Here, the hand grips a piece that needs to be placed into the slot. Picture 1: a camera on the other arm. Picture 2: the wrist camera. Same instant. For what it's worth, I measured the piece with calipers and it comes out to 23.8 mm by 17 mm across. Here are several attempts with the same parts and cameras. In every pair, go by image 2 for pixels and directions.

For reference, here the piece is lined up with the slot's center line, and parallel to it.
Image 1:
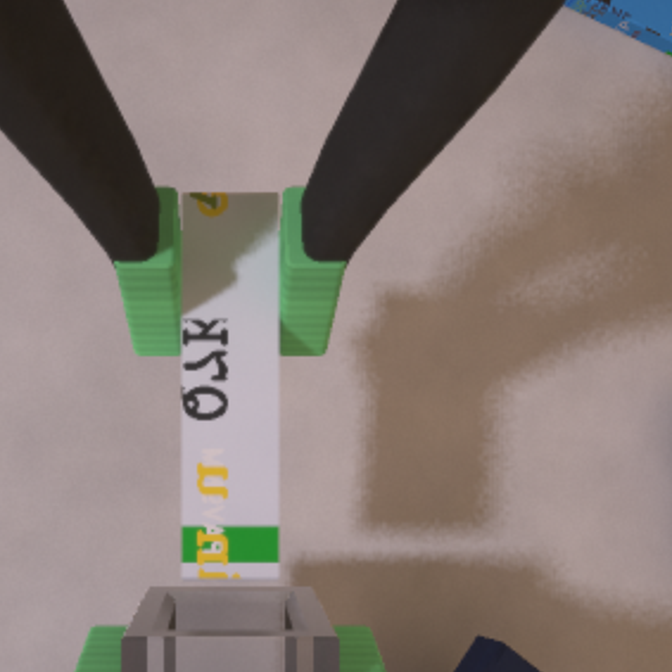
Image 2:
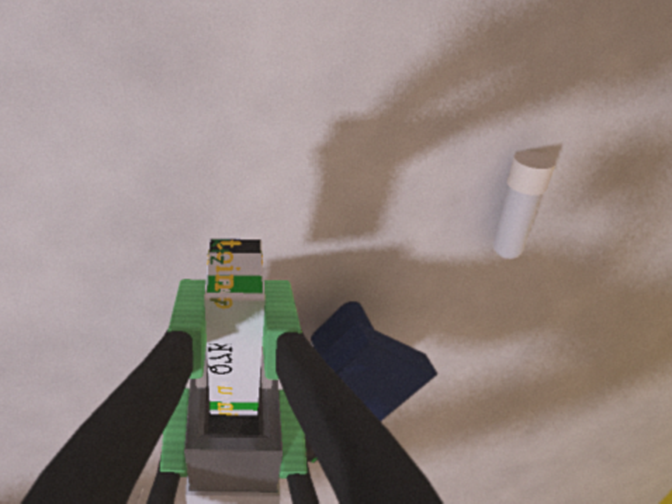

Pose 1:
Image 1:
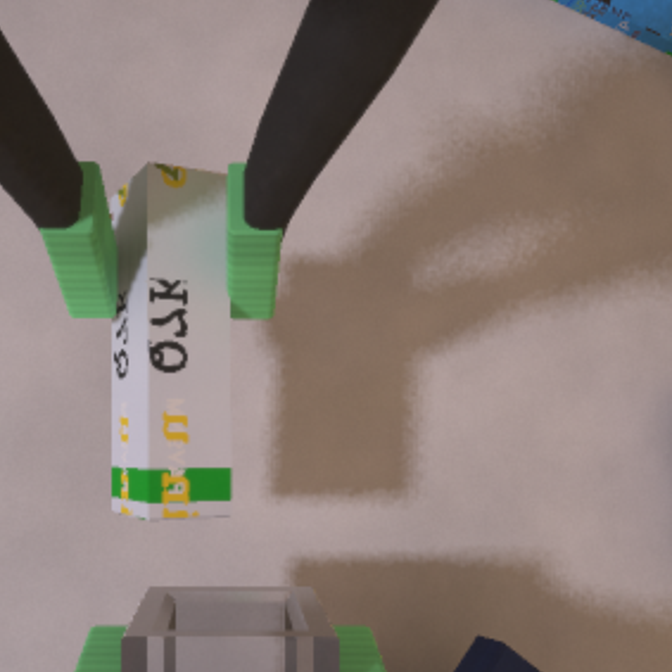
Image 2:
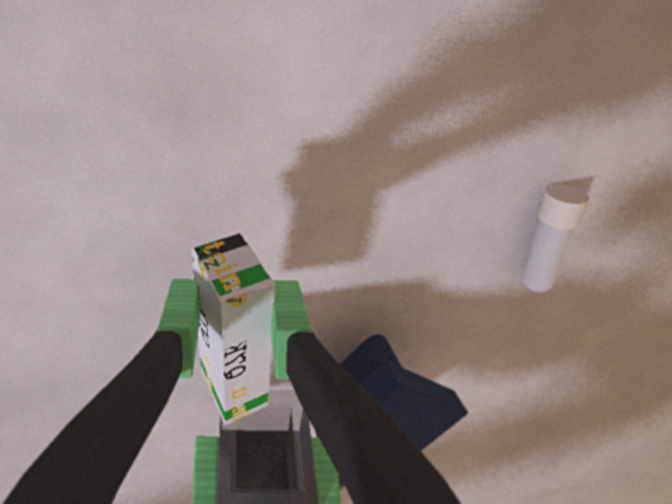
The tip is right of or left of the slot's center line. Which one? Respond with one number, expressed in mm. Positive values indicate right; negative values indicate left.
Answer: -13.2

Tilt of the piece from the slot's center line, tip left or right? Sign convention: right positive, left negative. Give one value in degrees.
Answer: 0

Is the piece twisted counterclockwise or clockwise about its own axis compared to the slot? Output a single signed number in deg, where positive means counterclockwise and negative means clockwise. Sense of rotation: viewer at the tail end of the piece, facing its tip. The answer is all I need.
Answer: 25

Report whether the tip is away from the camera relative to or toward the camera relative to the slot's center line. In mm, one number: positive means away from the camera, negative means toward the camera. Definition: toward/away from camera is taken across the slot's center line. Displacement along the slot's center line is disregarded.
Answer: 12.0

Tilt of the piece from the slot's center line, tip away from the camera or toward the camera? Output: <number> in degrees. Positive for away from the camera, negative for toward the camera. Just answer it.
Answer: -1
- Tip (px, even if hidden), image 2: (233, 387)
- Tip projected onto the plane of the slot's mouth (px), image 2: (233, 409)

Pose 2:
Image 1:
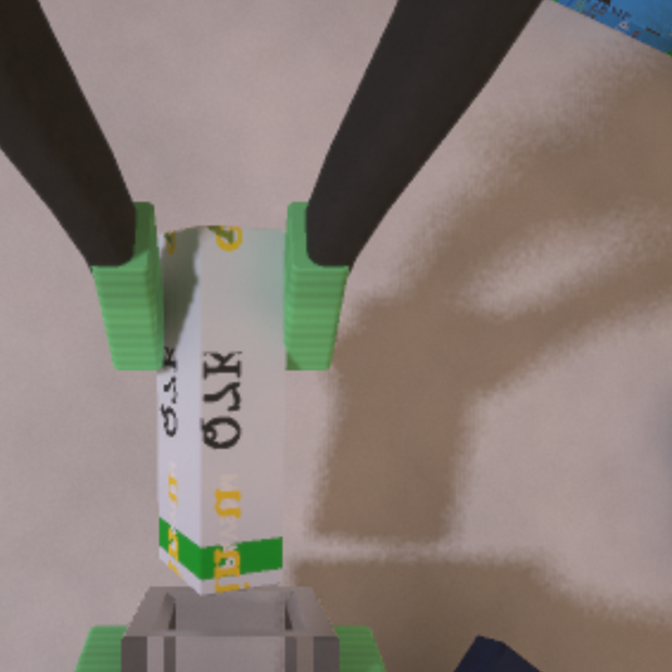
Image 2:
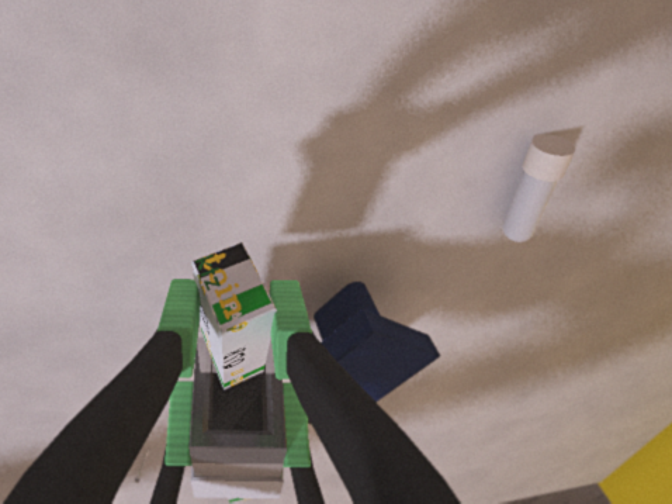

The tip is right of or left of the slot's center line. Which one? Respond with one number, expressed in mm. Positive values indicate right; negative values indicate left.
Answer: -2.6

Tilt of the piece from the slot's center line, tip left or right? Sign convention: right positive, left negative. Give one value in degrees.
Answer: 0

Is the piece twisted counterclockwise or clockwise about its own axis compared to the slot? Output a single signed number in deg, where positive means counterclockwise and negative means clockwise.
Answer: 24

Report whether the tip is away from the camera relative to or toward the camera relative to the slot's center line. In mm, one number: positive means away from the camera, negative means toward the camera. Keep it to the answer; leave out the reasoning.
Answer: 12.5

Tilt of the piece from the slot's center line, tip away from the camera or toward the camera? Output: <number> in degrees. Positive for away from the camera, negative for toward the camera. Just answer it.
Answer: 9
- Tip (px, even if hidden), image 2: (232, 351)
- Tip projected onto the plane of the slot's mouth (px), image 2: (232, 357)

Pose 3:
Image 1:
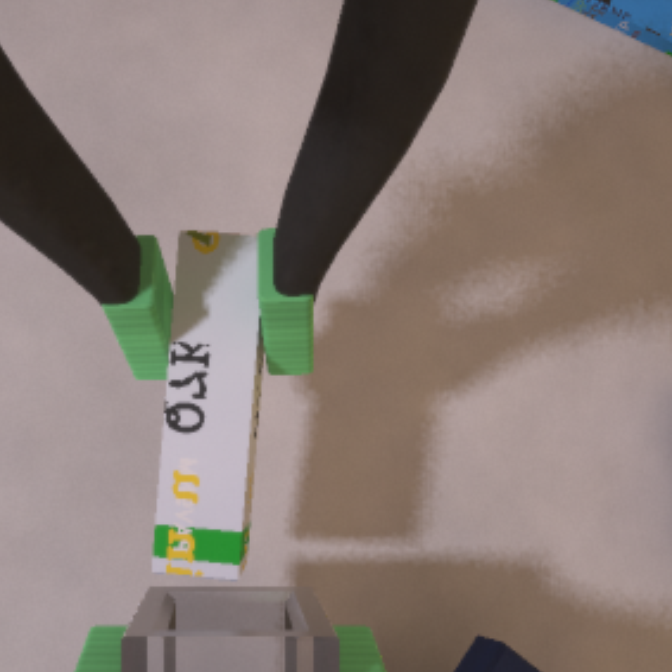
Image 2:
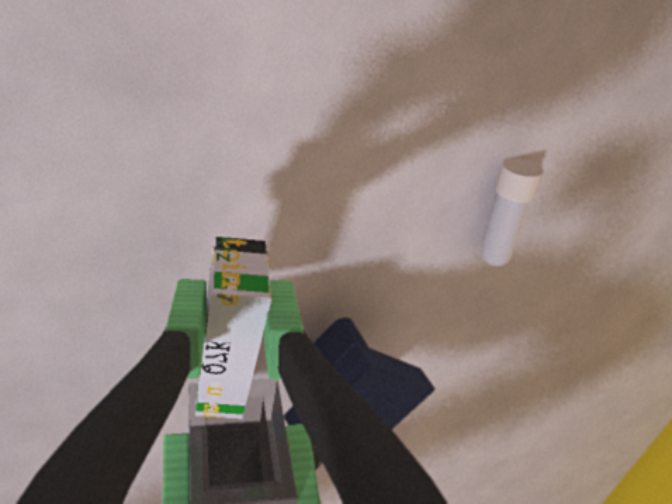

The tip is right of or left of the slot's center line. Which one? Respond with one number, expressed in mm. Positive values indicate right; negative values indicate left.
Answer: -8.1

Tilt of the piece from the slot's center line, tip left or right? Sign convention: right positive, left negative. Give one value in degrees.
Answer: -4

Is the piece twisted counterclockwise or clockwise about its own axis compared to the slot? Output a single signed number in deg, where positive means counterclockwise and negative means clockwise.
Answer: -5

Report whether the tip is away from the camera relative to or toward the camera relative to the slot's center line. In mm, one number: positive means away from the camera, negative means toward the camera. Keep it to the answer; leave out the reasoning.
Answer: 15.4

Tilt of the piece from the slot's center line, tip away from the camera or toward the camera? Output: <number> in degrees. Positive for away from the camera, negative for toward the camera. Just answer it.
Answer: -1
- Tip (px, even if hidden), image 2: (219, 386)
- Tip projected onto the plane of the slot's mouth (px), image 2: (219, 392)

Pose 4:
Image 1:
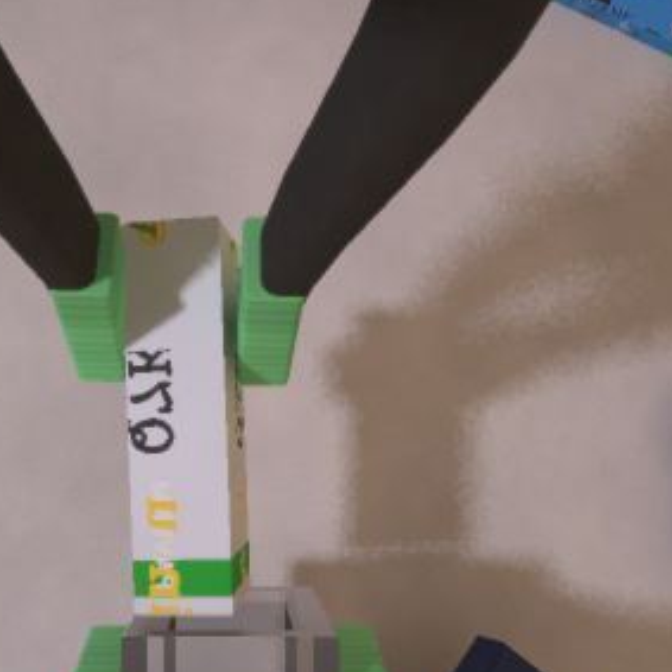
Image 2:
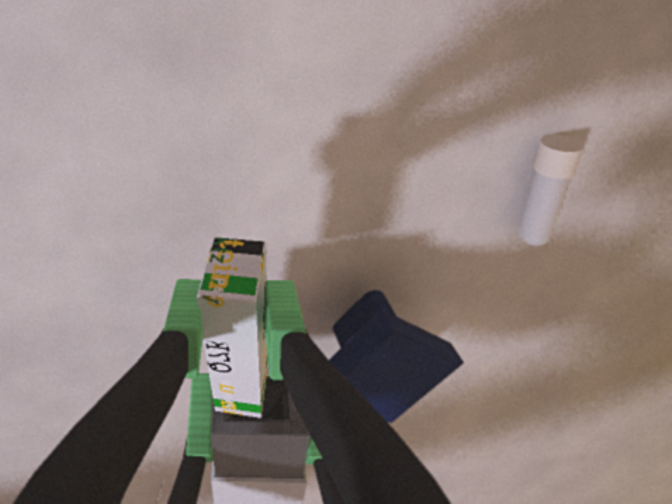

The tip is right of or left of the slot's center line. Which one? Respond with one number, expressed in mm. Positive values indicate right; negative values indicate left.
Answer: -6.2

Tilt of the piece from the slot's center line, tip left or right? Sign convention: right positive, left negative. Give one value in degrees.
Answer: 2

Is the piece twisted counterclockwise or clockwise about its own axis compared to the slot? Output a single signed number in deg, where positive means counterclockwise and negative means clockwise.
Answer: -9

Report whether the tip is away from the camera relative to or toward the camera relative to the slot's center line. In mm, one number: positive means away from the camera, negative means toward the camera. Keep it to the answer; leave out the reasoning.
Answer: -3.4

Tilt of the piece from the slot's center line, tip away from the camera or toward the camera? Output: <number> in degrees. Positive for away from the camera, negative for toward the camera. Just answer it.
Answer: 0
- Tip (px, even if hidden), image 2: (243, 383)
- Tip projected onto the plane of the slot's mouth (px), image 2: (243, 386)
